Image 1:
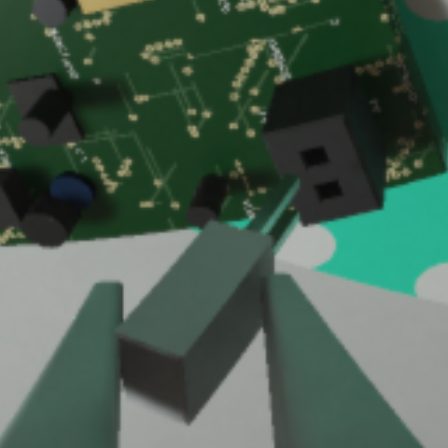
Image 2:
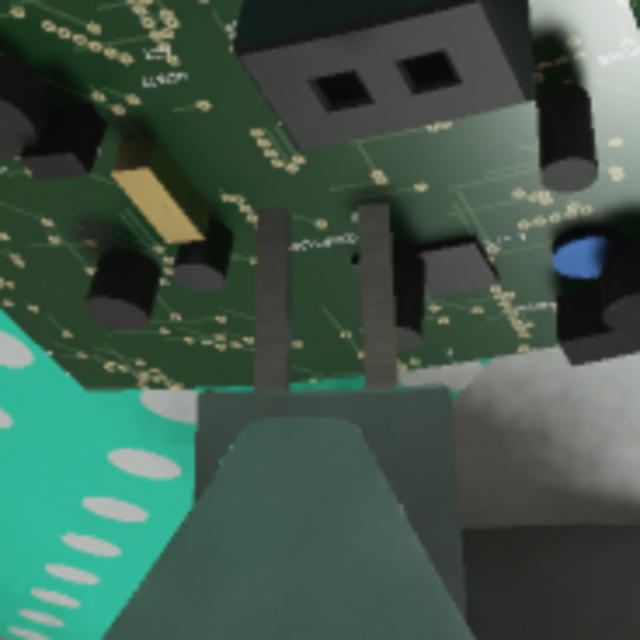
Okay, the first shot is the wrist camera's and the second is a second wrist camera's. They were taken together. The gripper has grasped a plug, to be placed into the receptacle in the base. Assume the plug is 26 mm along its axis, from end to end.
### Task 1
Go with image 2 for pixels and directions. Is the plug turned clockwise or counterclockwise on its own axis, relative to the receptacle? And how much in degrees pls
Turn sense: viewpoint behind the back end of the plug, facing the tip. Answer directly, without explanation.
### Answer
19° clockwise

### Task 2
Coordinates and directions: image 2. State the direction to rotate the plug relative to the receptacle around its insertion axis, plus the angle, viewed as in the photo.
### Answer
counterclockwise, 19°

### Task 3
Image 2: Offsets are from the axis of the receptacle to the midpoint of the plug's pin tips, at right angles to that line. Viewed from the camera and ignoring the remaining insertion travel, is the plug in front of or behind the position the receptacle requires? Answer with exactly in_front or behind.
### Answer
behind

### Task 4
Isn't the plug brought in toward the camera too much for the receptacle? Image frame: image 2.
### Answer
No

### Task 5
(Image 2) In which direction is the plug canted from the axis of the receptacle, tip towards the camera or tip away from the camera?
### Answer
towards

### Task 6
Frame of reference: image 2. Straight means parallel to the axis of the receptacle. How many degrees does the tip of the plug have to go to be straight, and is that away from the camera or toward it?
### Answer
16°, away from the camera

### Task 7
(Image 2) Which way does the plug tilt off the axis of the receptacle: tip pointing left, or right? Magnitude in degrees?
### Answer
8° left
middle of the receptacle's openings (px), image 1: (323, 175)
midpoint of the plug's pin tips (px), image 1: (292, 196)
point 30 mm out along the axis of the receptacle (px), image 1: (280, 375)
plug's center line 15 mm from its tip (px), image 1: (220, 297)
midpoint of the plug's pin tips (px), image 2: (323, 211)
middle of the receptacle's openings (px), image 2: (384, 82)
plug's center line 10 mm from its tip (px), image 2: (327, 392)
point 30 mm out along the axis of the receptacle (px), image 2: (329, 607)
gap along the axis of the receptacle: 0.75 cm
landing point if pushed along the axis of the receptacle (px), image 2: (337, 108)
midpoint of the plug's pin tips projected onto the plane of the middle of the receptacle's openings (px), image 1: (301, 155)

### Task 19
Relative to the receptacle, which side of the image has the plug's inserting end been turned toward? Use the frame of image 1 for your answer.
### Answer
Right
